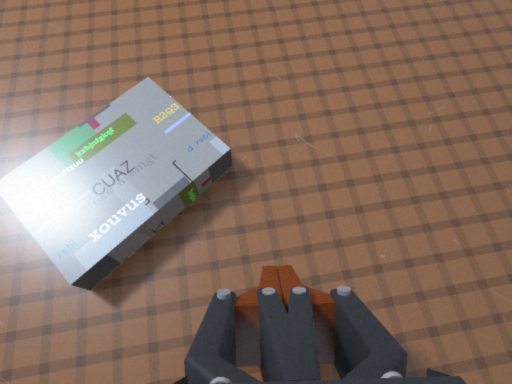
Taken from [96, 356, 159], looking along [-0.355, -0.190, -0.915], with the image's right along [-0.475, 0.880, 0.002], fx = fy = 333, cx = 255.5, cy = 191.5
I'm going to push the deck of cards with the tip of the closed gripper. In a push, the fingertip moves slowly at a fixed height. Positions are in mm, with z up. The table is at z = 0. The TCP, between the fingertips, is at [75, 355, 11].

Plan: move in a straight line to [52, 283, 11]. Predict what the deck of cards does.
It slides, and turns counterclockwise by about 20° (seen from above).
